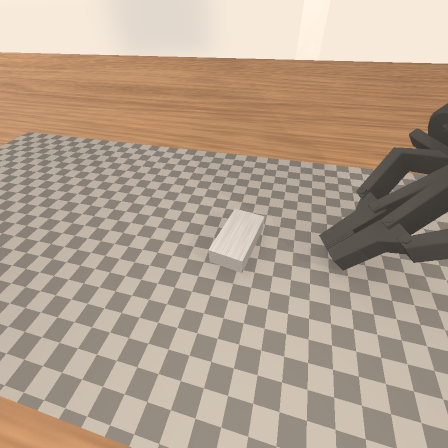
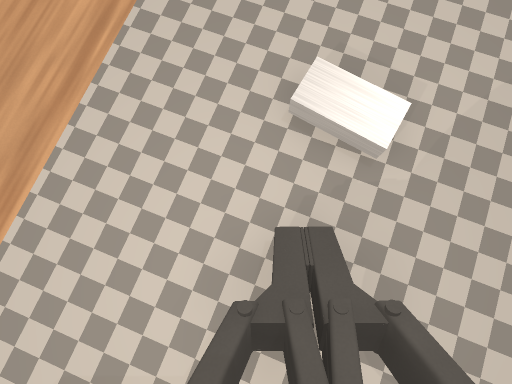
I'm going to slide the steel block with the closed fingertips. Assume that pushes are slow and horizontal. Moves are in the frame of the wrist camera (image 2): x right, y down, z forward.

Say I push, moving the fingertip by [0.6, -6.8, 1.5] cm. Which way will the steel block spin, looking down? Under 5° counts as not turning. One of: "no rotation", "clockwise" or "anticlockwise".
clockwise

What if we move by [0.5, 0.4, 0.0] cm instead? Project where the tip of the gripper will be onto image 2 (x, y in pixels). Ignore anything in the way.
[314, 251]

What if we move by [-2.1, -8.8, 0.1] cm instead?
[249, 25]
